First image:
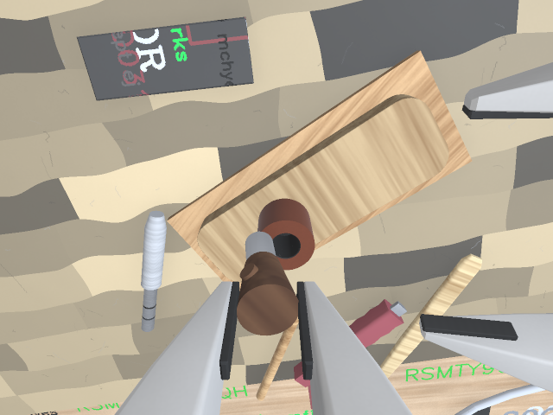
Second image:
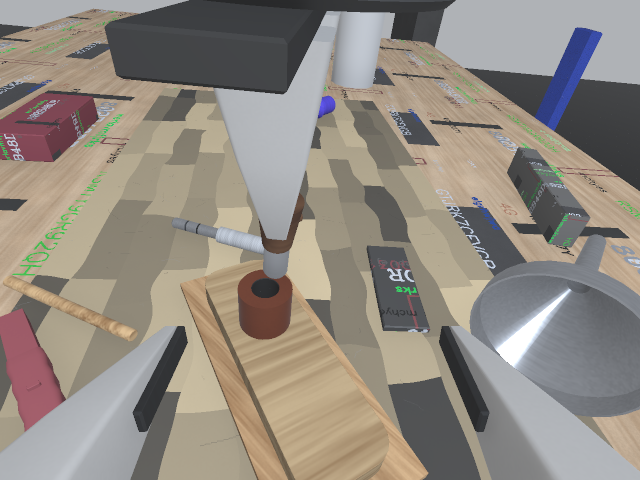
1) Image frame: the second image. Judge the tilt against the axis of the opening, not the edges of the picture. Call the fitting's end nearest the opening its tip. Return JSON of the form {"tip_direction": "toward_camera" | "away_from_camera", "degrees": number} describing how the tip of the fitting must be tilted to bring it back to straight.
{"tip_direction": "toward_camera", "degrees": 7}
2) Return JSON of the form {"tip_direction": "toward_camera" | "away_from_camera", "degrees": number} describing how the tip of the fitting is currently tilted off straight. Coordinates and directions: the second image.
{"tip_direction": "away_from_camera", "degrees": 7}
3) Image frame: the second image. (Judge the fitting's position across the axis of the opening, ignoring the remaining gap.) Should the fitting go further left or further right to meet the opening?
left
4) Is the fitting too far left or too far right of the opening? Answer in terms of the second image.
right
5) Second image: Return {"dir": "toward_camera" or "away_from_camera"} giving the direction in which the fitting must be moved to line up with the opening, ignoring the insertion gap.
{"dir": "toward_camera"}
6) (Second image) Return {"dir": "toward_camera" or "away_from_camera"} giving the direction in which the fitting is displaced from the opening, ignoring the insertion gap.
{"dir": "away_from_camera"}
